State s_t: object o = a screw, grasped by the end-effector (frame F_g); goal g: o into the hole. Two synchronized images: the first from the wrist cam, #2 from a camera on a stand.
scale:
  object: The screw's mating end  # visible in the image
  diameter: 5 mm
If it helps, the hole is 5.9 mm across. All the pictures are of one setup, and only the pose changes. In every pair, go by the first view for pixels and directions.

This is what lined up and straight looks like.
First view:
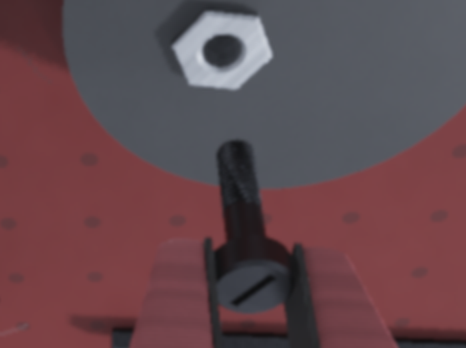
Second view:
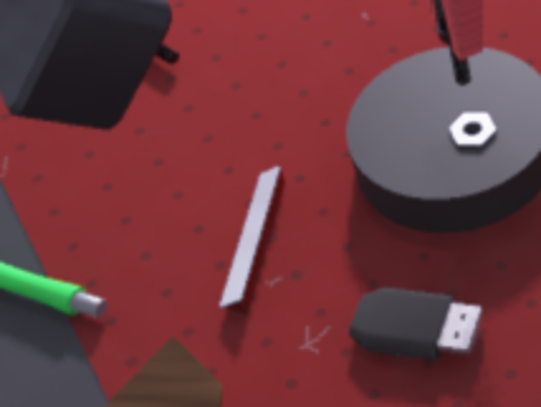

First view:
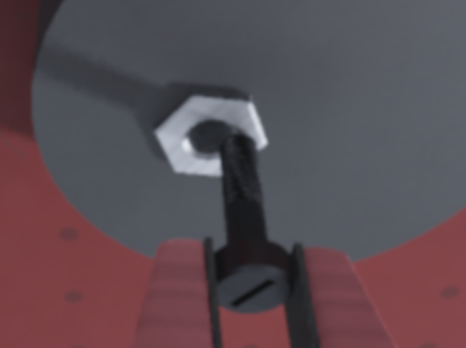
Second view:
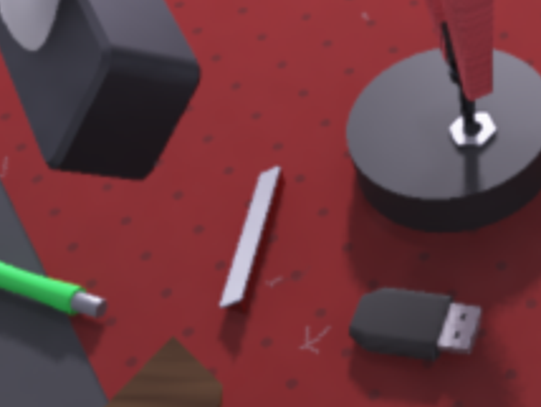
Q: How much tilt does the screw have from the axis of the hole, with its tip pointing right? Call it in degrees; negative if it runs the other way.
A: +1
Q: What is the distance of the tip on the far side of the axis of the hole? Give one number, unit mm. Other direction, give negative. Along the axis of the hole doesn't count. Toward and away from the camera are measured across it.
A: +1
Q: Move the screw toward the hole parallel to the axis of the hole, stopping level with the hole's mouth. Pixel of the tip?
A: x=237, y=143

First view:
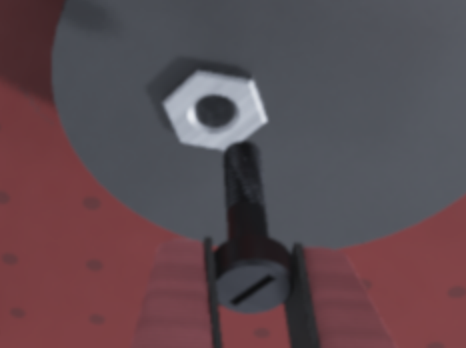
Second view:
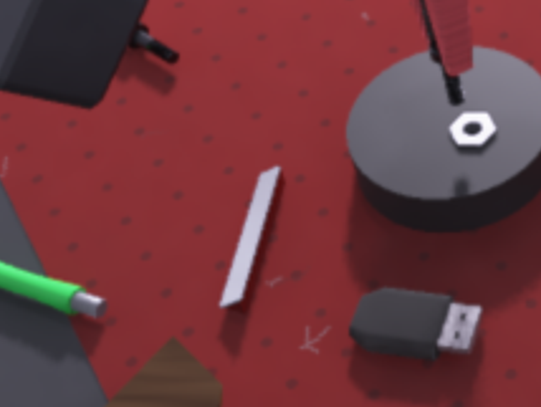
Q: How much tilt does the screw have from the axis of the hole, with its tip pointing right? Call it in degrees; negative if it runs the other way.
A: -4
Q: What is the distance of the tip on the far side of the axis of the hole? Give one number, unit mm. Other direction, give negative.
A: -2
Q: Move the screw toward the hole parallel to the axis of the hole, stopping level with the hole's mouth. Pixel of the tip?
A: x=243, y=105
